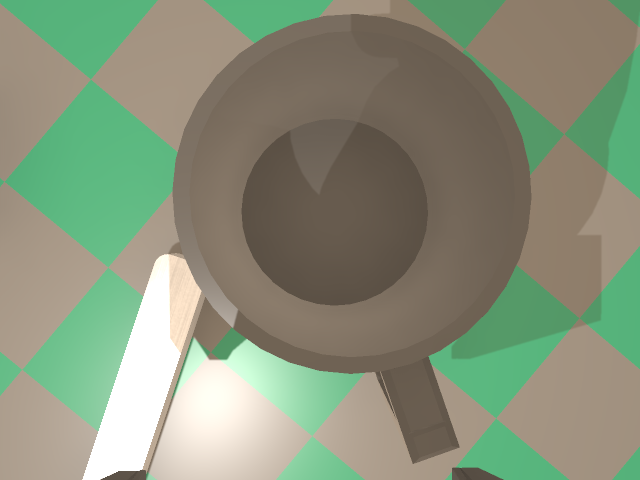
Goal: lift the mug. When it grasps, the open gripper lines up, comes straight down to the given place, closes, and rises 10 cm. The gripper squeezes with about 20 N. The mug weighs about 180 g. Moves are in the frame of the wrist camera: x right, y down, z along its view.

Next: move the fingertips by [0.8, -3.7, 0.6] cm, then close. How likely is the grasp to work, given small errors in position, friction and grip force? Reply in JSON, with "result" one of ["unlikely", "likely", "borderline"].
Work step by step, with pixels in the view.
Open fingertips: [184, 330] and [475, 329]
Their height above the table: 4.7 cm
Way in: clear.
The fingers overlap it by 3.0 cm from their tips.
Width at the pads: 3.3 cm
Once gripped, the pads press on it head-on.
Weight: about 180 g
Center of mass: [346, 226], 2.8 cm horizontally from the middle of where it's gripped
The pads can hold that.
Answer: {"result": "likely"}

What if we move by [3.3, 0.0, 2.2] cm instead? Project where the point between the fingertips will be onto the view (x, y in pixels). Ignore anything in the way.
[410, 440]
